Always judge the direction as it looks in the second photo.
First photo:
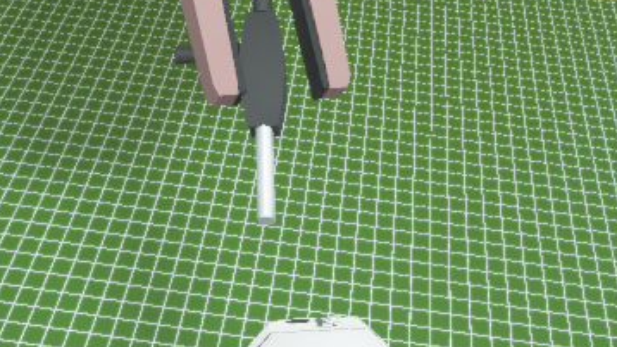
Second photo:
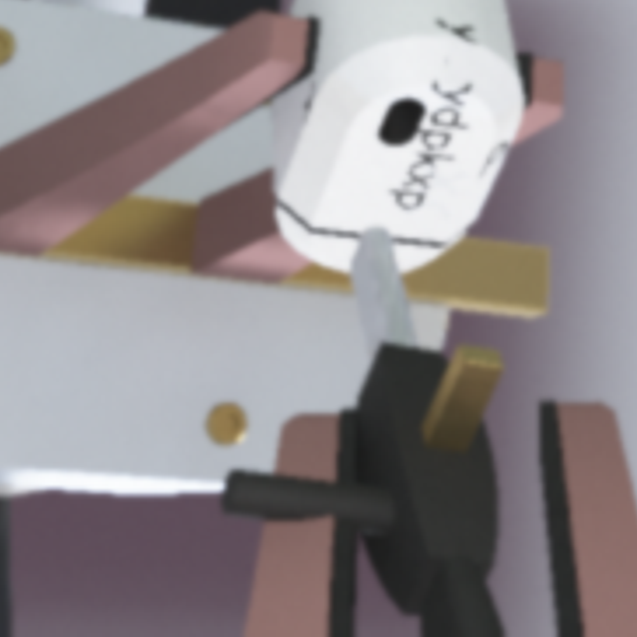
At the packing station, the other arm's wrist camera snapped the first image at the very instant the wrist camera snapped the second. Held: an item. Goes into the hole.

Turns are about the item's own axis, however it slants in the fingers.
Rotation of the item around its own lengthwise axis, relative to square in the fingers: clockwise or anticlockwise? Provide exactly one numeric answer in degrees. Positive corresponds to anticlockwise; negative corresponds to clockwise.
-22
